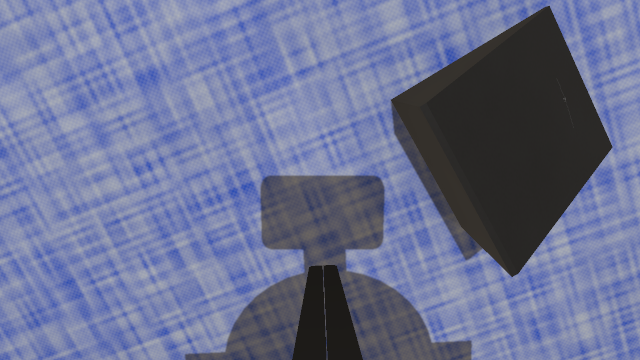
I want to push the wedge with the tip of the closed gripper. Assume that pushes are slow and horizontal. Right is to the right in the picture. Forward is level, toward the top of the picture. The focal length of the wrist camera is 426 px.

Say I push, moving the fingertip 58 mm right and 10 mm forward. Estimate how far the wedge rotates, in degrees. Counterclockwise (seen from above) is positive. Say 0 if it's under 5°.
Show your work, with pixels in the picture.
The push goes from (323, 270) to (518, 237).
In the picture, it goes mostly right.
The center of mass is at (495, 141). Projected to the push's height, it's at (528, 152).
The push's line passes below the center of mass.
Pushing right, below the center of mass, turns it counterclockwise.
Answer: 18

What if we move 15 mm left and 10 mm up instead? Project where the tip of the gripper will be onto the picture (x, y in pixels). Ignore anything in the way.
(269, 287)

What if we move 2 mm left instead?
(317, 270)

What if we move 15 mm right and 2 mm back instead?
(372, 276)

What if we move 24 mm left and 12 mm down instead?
(250, 255)

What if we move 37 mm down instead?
(321, 229)

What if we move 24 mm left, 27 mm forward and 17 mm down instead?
(248, 171)

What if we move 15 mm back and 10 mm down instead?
(322, 298)
